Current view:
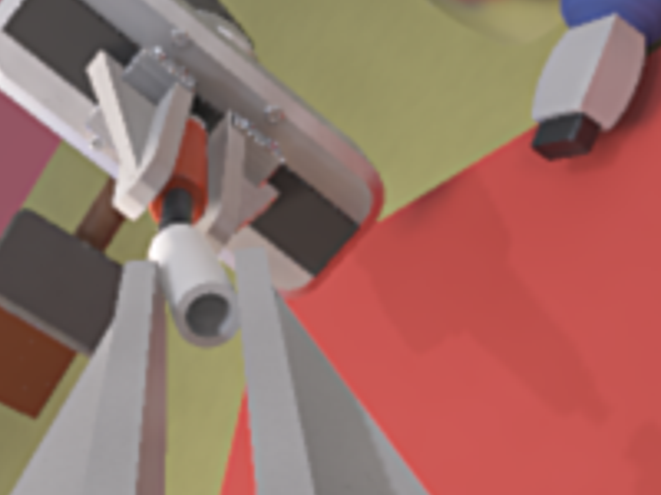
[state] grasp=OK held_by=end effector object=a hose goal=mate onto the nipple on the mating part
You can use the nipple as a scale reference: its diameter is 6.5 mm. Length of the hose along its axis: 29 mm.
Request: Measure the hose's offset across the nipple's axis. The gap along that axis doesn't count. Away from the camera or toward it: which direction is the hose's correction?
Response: Away from the camera.
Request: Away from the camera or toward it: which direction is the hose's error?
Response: Toward the camera.
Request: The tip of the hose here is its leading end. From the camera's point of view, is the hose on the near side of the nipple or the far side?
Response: The near side.
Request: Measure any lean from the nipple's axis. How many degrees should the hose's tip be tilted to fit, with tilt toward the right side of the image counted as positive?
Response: 9.6°
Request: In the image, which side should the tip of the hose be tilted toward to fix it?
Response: Right
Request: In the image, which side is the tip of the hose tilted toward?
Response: Left
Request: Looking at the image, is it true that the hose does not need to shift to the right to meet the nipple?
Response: Yes
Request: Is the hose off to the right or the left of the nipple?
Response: It's off to the right.
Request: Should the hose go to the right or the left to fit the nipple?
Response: It should go to the left.
